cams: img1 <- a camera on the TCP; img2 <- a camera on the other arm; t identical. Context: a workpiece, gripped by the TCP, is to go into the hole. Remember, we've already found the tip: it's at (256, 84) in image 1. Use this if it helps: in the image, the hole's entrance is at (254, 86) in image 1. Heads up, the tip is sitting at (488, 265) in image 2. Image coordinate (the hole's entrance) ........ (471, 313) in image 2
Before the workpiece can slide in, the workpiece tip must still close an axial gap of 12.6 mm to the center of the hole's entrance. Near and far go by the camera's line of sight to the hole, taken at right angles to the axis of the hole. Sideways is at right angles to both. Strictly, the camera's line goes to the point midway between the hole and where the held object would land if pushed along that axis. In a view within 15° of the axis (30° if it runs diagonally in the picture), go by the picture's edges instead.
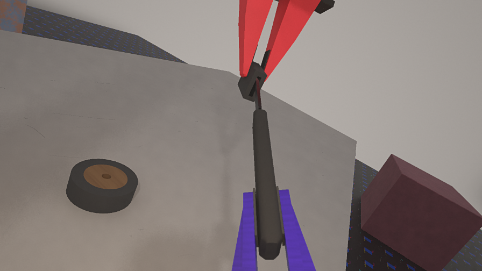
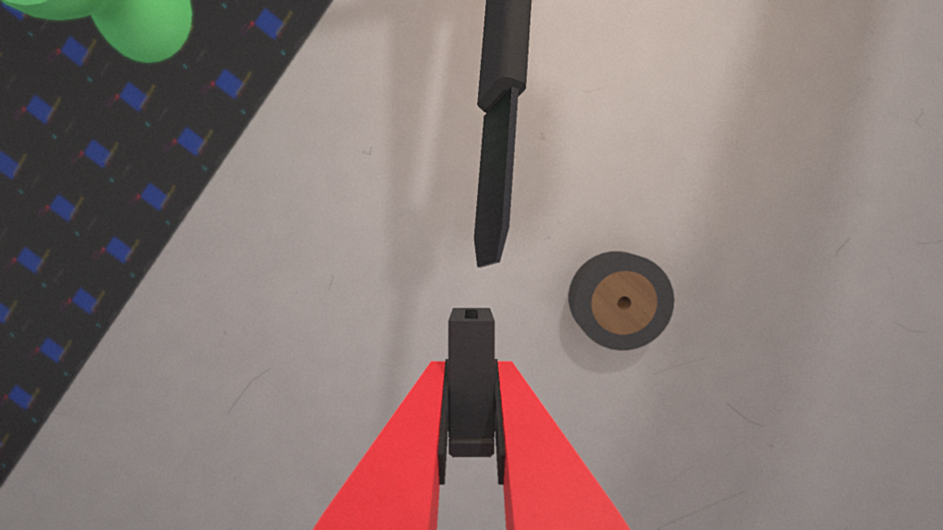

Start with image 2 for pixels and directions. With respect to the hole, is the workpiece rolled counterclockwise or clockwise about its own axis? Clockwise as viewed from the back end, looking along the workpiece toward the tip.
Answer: counterclockwise
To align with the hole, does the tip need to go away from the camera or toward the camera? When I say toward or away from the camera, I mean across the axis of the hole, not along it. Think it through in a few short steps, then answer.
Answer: Image 2: tip at (488, 265), hole at (471, 313)
Image 1: tip at (256, 84), hole at (254, 86)
Let g be the gap along the axis, d the offset away from image 2's camera, and s the offset to the right in image 2
s ≈ 4.1 mm
In image 2 it looks 11.8 mm out along the axis: 0.99 g + 0.14 d = 11.8
In image 1 it looks 1.6 mm across the axis (right is positive): -0.8 d - 0.59 s = 1.6
Solving: g = 12.6 mm, d = -5.0 mm
Final answer: away
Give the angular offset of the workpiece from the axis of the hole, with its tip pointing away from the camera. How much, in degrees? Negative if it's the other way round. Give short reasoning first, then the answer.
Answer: If it were straight, the workpiece would be seen about 89° from end-on
It's seen about 100° from end-on
Its back end leans 100 - 89 = 11° away from the camera, so its tip points toward the camera
Final answer: -11
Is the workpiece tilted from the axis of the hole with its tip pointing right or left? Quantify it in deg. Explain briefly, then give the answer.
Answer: Tip at (488, 265)
50 mm back along its center line: (501, 78)
If it were straight, that would be at (488, 57)
The difference has a component of 15.2 px right
At about 3.97 px/mm, that's 15.2 / 3.97 = 3.8 mm
Its back end leans asin(3.8 / 50) = 4° that way, so its tip points left
Final answer: 4 degrees left
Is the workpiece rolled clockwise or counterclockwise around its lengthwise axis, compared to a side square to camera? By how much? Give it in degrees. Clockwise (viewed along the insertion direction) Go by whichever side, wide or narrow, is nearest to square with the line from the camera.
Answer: 26 degrees counterclockwise
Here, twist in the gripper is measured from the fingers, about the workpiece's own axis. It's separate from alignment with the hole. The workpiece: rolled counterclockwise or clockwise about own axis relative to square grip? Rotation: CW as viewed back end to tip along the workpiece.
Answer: clockwise
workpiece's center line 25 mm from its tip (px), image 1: (257, 103)
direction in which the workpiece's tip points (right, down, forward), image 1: [0.00, -0.63, 0.78]
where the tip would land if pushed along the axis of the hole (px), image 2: (487, 316)
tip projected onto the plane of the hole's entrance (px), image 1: (253, 79)
